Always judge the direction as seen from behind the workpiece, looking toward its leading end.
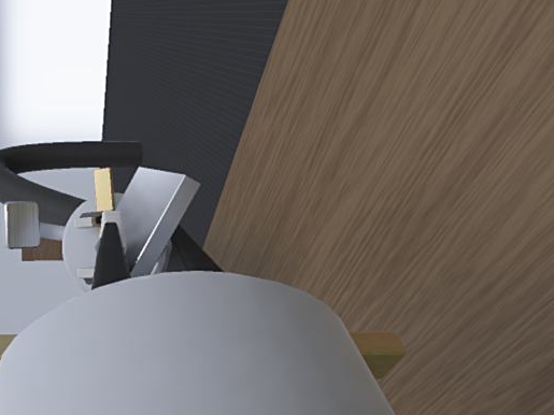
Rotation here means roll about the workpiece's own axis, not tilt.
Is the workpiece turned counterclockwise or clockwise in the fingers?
clockwise
